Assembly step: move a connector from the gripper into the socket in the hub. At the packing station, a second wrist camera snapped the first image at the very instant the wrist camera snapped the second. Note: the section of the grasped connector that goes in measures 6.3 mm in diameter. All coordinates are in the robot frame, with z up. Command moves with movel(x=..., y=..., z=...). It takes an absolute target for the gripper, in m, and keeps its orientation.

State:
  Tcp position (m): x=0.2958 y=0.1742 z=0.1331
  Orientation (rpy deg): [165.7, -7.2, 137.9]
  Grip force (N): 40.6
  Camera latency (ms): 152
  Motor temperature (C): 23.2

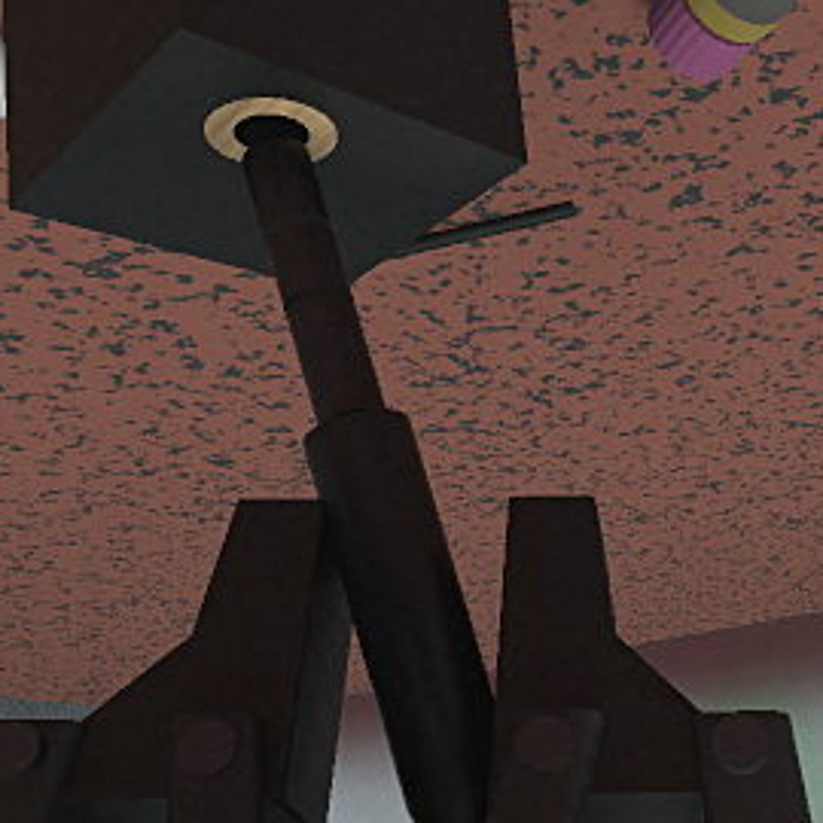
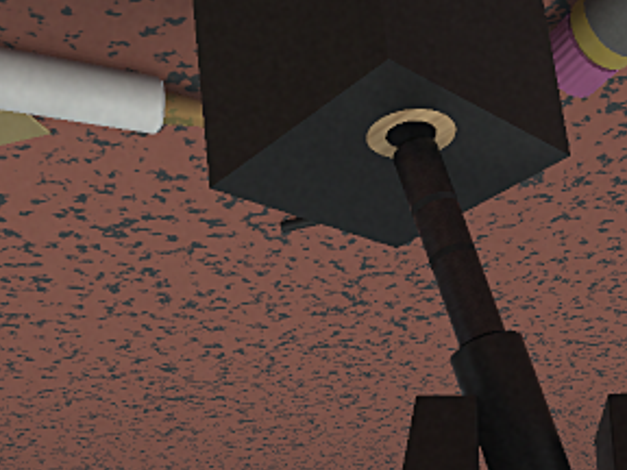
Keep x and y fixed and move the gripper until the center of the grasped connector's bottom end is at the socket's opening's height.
movel(x=0.2958, y=0.1742, z=0.1315)
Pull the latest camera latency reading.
152 ms
